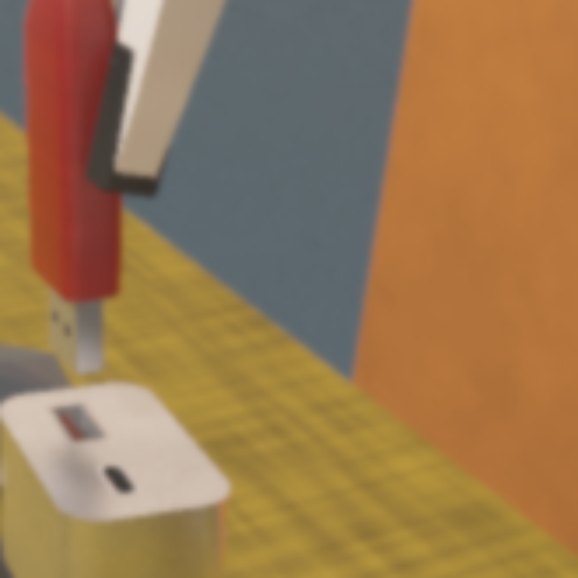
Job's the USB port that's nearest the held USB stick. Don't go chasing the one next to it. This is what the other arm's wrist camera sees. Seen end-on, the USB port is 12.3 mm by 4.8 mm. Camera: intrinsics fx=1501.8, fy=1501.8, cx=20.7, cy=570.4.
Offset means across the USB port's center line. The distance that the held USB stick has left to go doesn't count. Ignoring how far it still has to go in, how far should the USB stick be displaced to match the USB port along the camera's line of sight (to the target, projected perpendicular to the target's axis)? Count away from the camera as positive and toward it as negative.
-3.9 mm
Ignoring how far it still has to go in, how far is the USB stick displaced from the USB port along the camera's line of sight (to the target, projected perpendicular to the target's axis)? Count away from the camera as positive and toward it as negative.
+3.9 mm
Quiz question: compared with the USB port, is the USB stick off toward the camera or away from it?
Away from it
